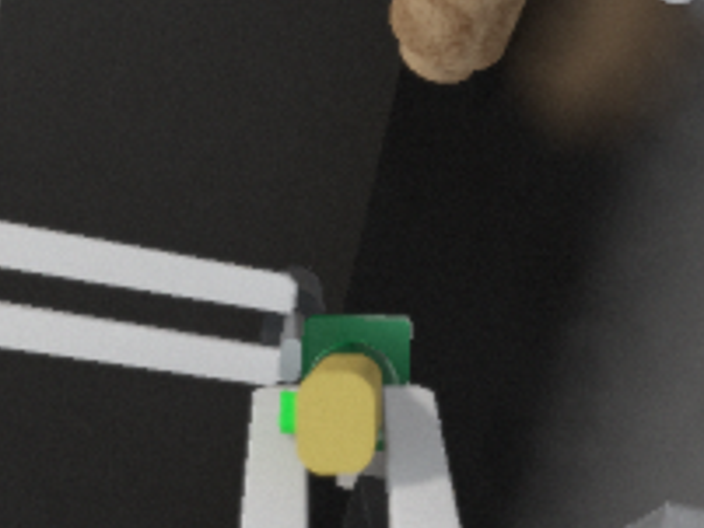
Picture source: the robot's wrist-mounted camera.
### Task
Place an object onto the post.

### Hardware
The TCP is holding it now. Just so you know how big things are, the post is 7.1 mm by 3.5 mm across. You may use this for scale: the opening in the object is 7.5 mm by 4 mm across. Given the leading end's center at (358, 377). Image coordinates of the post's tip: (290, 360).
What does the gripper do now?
Swing the object's back end 5° right and 4° toward the bottom of the picture, pivoting on its leading end. Twist it 7° clockwise, as seen from its back end. Move the object 10 mm left and 1 mm toward the top of the picture. Then push it straight on.

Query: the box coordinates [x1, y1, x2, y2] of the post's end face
[277, 338, 303, 382]

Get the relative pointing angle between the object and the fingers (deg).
26°

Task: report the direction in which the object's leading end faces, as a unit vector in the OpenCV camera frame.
[0.05, -0.15, 0.99]

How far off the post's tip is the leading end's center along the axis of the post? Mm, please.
Hard to tell when looking along the axis: probably 0 to 15 mm. A look from the side would help.

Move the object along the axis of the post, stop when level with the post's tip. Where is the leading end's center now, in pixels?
(356, 365)
